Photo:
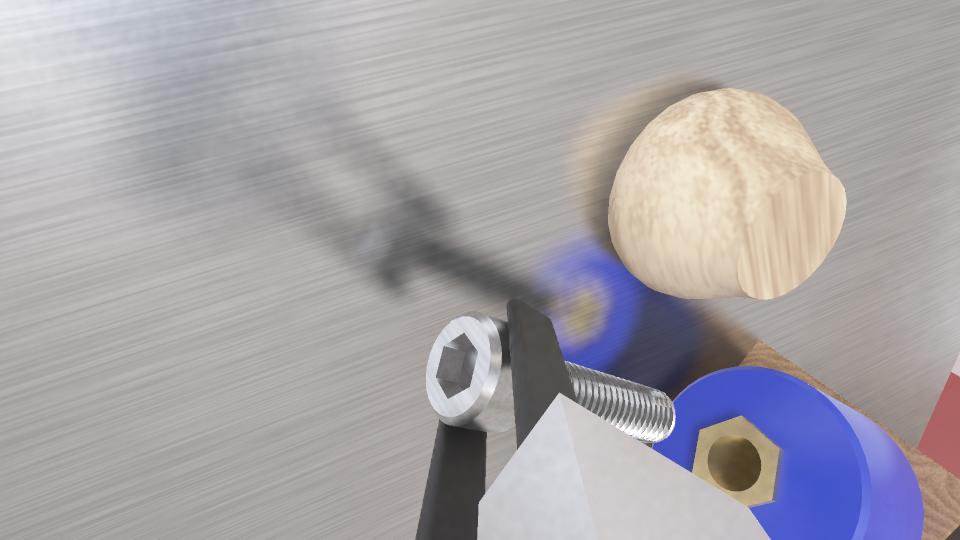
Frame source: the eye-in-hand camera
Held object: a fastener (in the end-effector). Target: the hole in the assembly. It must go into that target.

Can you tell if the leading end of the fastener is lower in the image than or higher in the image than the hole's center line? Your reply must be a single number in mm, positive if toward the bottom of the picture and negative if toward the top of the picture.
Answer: -6
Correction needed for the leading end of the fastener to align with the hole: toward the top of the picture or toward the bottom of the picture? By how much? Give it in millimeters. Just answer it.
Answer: 6 mm down
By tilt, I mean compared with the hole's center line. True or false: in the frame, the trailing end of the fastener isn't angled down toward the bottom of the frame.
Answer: False
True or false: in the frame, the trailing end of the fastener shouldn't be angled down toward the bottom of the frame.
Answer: True
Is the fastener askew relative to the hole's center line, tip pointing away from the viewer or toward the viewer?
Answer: away
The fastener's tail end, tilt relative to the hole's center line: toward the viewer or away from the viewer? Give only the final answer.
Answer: toward
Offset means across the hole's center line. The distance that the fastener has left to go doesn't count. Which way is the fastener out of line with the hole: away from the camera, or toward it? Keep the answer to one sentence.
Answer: It is out of line away from the camera.
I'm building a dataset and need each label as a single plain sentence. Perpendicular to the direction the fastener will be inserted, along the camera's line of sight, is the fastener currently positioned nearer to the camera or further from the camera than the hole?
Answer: It is positioned further from the camera.
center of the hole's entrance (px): (733,462)
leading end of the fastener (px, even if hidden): (653,416)
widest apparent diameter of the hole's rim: 58 px
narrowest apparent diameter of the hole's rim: 52 px
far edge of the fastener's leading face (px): (632,409)
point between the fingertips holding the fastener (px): (496,361)
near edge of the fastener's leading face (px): (674,423)
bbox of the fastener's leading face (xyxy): [632, 391, 675, 441]
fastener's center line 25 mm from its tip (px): (601,402)
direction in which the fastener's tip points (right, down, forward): [0.75, 0.30, 0.59]
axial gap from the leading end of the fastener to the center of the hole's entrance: 29 mm
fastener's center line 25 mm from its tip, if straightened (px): (600,397)
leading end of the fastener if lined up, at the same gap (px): (682,446)
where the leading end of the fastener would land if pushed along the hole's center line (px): (703,433)
